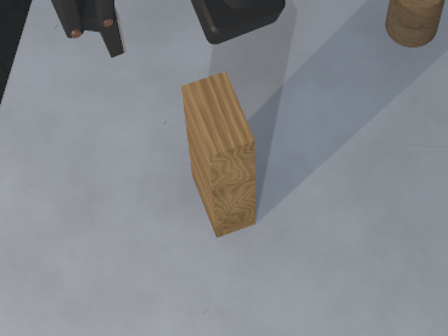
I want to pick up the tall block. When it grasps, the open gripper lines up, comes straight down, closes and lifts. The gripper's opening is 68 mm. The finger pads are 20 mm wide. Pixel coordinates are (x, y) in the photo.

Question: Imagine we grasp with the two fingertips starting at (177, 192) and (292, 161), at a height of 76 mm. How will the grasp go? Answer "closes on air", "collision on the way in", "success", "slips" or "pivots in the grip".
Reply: success
